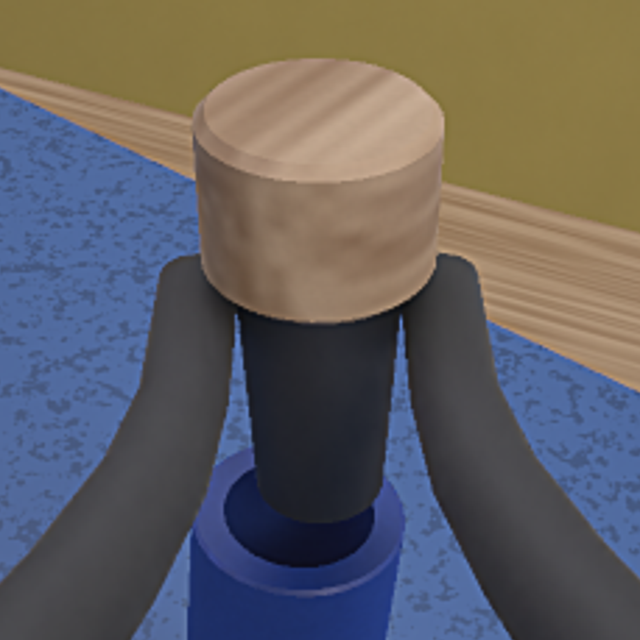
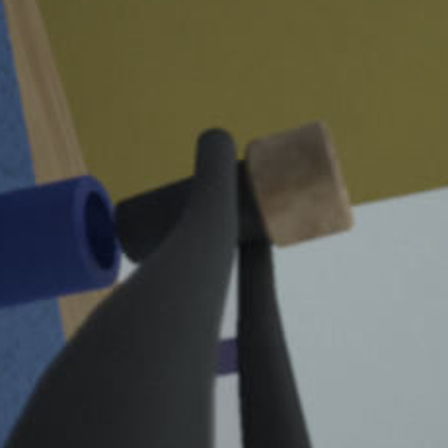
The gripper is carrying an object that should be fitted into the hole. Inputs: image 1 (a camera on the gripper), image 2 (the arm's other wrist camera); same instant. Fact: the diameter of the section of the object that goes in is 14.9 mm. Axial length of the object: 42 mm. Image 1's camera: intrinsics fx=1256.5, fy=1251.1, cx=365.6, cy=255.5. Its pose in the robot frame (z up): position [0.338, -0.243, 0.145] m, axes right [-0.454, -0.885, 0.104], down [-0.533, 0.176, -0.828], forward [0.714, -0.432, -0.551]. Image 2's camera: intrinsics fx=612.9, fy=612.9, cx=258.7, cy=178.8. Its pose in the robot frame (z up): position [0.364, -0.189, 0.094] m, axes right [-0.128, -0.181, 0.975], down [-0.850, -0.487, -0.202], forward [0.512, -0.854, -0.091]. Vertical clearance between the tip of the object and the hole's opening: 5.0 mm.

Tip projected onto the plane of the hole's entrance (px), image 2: [104, 237]
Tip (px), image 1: [320, 477]
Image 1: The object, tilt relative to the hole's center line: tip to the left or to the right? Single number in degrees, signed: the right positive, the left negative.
5
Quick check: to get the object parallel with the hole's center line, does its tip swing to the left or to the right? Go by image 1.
Left
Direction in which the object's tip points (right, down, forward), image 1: [-0.02, 0.83, 0.56]
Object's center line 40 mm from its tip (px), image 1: [318, 127]
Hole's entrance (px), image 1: [299, 510]
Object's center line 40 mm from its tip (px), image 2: [330, 176]
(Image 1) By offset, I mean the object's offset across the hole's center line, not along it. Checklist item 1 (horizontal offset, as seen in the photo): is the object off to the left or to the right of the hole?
Right
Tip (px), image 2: [128, 232]
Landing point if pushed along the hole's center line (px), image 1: [316, 512]
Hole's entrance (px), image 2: [100, 230]
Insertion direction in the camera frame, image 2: [-0.98, 0.20, 0.09]
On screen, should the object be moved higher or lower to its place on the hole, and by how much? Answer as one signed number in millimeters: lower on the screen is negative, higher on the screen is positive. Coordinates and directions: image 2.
+1 mm
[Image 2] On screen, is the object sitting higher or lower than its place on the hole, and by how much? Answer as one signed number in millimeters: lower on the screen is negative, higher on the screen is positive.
-1 mm
